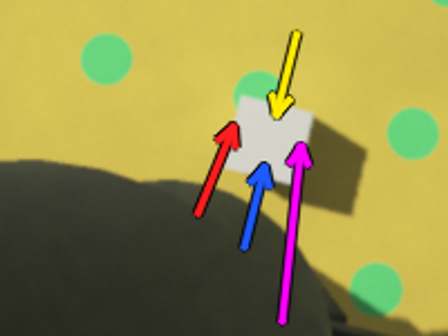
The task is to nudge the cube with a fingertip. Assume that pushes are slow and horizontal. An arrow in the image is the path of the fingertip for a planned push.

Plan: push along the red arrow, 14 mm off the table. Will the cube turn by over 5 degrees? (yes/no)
yes
